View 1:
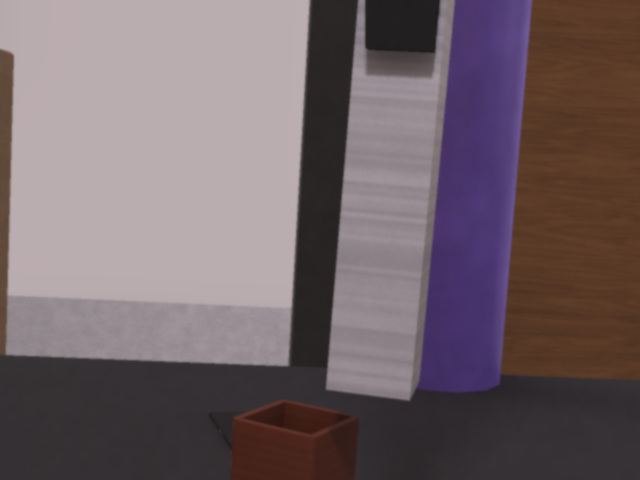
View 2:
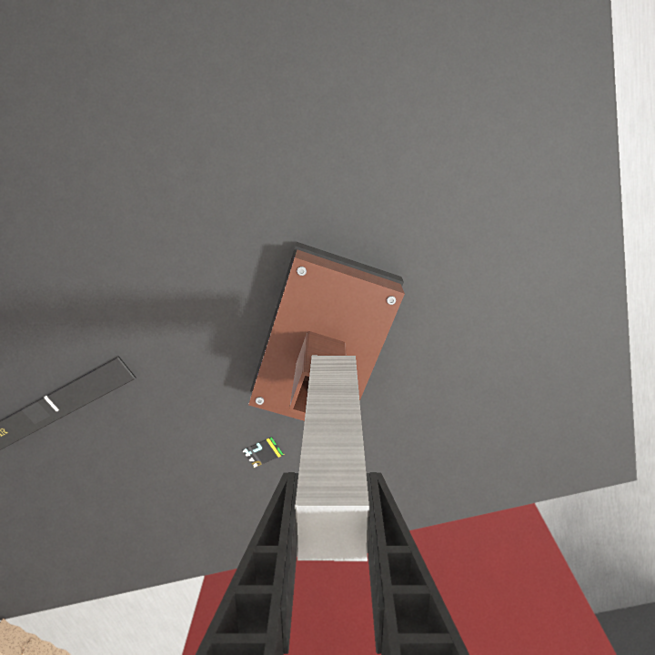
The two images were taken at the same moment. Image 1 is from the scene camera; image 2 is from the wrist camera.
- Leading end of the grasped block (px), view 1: (373, 386)
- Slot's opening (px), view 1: (297, 417)
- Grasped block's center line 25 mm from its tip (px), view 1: (383, 276)
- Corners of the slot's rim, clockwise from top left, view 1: (241, 418), (285, 401), (352, 416), (311, 434)
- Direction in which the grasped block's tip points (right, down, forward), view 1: [-0.08, 0.99, 0.11]
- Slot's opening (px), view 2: (318, 398)
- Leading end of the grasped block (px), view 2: (333, 374)
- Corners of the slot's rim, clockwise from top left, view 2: (305, 375), (344, 387), (331, 420), (293, 409)
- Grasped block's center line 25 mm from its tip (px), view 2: (333, 405)
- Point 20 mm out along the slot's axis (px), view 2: (317, 422)
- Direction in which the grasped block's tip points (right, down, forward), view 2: [0.01, -0.38, 0.92]
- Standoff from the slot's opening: 11 mm
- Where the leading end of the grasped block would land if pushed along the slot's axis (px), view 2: (333, 362)
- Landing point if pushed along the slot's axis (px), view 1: (370, 435)
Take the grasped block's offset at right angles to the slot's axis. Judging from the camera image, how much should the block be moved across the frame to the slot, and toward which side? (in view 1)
17 mm toward the left
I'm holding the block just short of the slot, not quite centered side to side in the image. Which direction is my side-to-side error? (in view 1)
Rightward.
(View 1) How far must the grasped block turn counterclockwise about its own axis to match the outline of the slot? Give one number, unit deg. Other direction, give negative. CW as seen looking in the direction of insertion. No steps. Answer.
-18.7
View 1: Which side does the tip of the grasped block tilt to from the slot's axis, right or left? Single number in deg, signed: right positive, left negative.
-1.1
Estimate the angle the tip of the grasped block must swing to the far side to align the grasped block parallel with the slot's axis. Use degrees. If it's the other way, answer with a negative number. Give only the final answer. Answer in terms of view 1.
0.2
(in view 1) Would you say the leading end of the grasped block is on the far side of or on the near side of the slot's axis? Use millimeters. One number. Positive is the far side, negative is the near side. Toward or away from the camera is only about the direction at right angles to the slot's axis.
-10
